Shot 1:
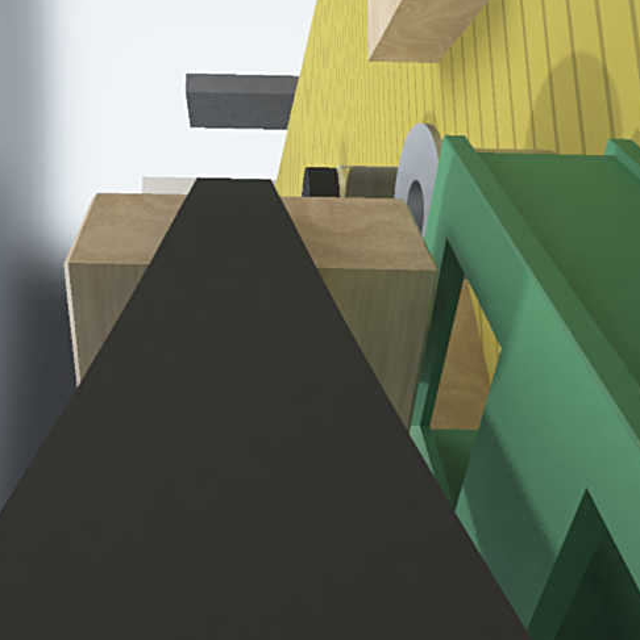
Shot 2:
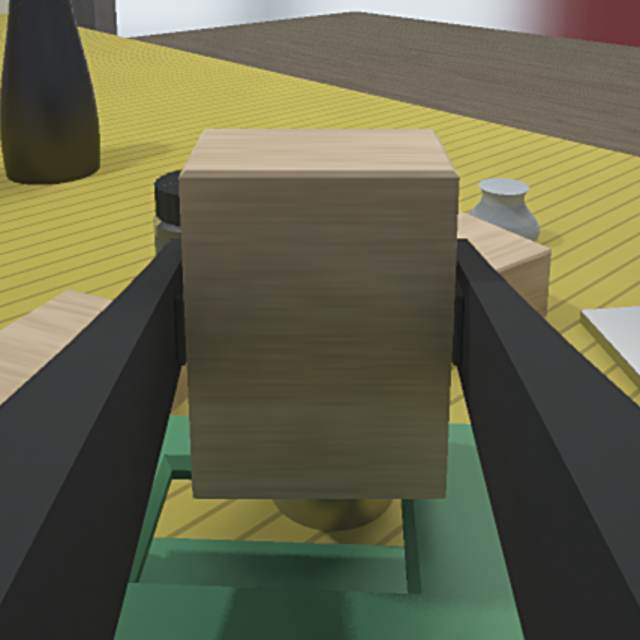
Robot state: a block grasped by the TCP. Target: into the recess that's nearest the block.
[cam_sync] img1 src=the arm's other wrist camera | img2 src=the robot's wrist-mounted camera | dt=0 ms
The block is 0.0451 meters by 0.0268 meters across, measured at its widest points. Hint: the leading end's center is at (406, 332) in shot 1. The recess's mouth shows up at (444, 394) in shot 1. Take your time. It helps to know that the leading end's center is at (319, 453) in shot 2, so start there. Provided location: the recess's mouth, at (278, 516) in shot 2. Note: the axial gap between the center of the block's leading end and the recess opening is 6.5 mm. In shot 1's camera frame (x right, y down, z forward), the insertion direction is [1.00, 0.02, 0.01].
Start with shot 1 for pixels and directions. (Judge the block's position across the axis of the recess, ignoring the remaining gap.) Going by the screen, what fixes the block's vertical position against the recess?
Bring it lower

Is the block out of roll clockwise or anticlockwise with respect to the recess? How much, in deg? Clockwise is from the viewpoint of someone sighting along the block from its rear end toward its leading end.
Anticlockwise, 3 deg

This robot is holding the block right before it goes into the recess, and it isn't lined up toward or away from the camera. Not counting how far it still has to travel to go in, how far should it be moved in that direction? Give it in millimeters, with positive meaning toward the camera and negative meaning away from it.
+2.4 mm

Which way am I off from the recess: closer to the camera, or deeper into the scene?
Deeper into the scene.

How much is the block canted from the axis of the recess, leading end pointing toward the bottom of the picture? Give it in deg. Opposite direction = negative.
0
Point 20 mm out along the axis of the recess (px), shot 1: (339, 392)
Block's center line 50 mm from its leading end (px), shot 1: (150, 327)
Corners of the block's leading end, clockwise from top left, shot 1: (407, 205), (439, 272), (404, 460), (381, 376)
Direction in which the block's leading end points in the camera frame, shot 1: [1.00, 0.02, 0.01]
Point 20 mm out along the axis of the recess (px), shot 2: (276, 421)
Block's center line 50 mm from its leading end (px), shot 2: (319, 211)
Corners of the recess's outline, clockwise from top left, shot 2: (171, 461), (400, 468), (409, 583), (133, 573)
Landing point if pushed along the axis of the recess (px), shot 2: (319, 481)
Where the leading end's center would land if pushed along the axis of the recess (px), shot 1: (438, 332)
